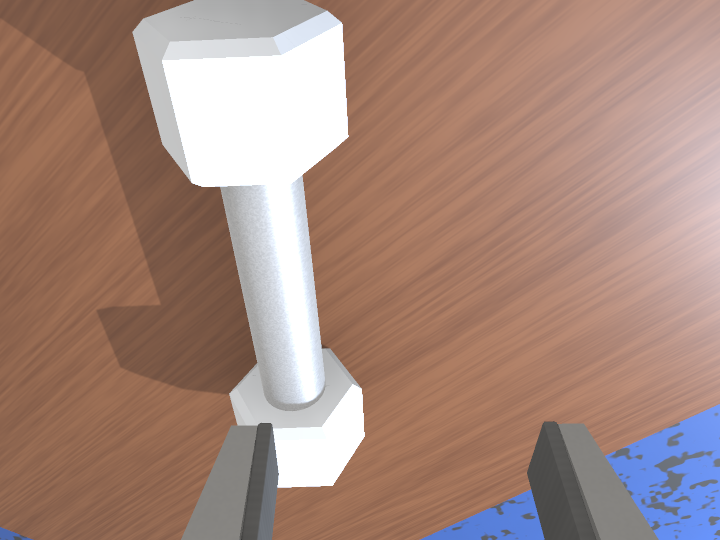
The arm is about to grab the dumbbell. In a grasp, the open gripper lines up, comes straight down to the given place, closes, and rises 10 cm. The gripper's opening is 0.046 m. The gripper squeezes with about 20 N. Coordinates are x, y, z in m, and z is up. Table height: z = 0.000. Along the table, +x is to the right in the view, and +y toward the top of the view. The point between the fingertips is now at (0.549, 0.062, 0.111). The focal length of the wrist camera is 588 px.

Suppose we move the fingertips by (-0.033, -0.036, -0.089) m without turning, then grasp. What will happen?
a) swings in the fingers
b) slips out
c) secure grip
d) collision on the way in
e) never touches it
c

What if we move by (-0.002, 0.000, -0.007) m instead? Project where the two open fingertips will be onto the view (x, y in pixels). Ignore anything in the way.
(267, 414) and (511, 413)
